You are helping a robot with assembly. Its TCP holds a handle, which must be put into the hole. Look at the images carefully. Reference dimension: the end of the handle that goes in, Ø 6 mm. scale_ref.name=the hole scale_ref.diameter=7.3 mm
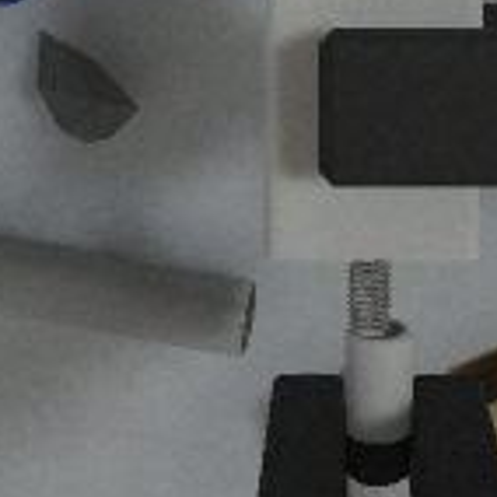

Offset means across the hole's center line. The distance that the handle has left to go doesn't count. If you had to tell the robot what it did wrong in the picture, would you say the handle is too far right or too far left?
I'd say it's too far left.
